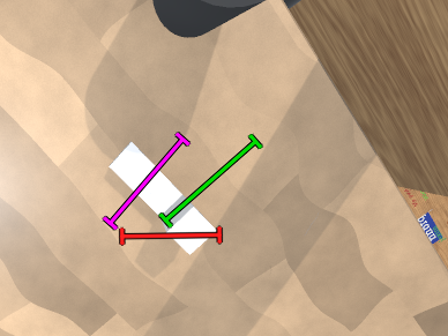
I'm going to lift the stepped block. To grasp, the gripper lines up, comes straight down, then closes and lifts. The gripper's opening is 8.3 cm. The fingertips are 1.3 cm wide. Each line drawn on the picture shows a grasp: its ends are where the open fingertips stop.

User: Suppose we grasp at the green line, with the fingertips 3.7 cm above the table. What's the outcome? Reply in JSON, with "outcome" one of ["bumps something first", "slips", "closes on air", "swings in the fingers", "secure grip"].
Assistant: {"outcome": "bumps something first"}
